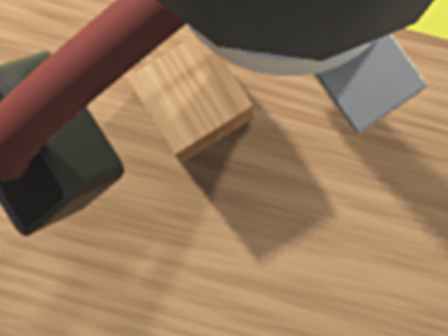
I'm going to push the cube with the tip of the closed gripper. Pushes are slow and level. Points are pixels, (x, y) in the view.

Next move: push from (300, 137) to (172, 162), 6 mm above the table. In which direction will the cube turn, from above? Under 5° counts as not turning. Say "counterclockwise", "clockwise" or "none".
clockwise
